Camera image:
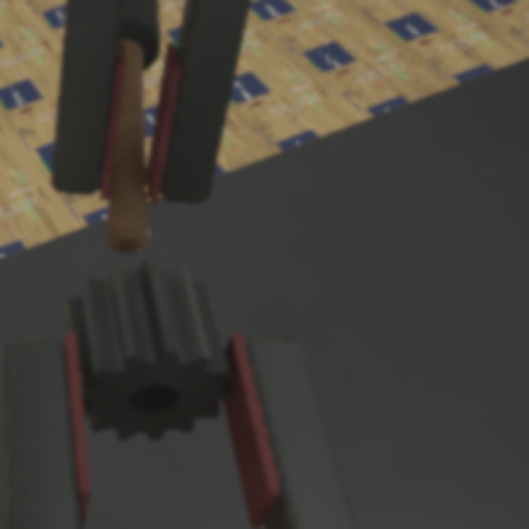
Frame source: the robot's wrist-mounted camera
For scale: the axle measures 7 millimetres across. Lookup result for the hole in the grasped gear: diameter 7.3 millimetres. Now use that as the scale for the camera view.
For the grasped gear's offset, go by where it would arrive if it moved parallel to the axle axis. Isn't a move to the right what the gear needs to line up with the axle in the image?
No
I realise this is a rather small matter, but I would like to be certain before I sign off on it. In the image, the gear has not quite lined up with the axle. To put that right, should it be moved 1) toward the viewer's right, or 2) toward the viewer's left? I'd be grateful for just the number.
2
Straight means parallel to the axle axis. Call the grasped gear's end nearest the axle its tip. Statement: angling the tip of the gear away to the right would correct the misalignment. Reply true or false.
true
